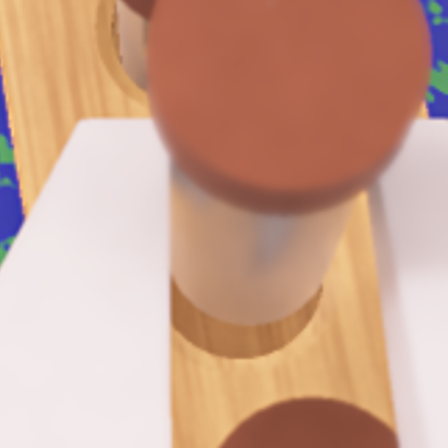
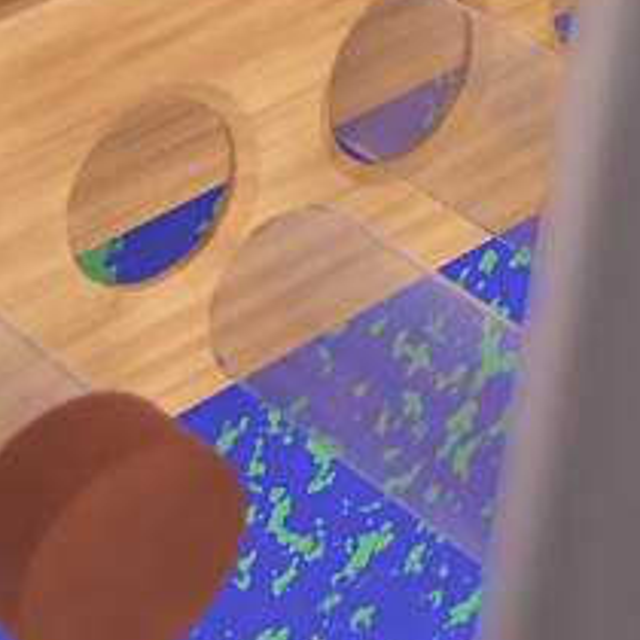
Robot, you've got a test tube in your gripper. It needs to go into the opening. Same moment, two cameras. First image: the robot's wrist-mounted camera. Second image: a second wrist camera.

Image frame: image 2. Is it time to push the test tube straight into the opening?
Yes. It's lined up and straight, so slide it straight in.
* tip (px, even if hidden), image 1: x=247, y=245
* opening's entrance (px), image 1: x=239, y=273
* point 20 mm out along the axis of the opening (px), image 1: x=249, y=216
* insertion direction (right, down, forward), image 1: [0.02, 0.27, 0.96]
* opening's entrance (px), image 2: x=161, y=201
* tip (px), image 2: x=280, y=291
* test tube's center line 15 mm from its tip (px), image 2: x=443, y=404
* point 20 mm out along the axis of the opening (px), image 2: x=364, y=340
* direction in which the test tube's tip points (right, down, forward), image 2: [-0.71, -0.51, 0.48]
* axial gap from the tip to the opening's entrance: 12.7 mm
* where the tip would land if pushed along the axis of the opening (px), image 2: x=155, y=204
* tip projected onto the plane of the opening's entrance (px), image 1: x=241, y=279
